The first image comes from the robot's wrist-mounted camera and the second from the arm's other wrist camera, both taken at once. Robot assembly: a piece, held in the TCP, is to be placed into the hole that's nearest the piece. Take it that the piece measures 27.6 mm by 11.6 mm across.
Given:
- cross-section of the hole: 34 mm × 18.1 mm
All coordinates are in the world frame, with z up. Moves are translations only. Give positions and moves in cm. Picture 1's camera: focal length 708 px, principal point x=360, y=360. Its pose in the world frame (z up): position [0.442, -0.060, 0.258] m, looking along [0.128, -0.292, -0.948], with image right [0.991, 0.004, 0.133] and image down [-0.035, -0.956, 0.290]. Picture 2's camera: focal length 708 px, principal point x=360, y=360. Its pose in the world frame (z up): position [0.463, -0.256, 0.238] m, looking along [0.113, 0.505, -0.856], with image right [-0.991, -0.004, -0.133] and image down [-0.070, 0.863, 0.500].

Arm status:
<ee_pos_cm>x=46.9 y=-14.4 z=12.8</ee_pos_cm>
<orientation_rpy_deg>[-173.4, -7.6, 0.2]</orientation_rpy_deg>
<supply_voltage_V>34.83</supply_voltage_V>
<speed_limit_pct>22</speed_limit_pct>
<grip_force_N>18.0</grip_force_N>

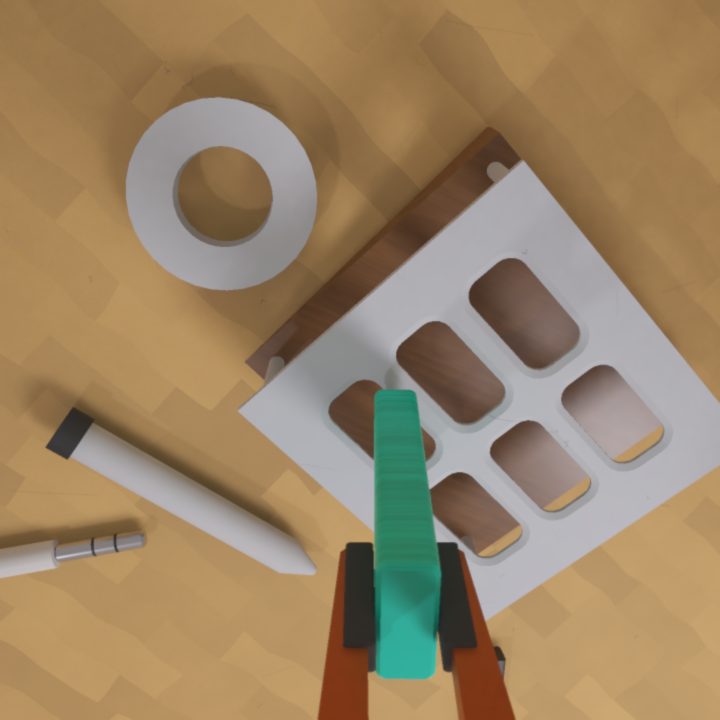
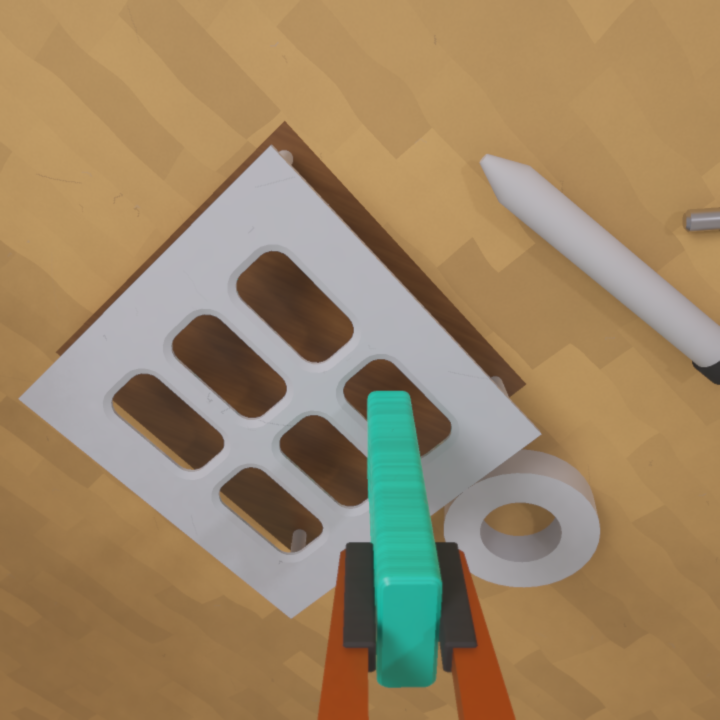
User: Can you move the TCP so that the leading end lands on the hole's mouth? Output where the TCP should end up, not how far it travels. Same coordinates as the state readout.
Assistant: x=46.7 y=-14.7 z=12.1
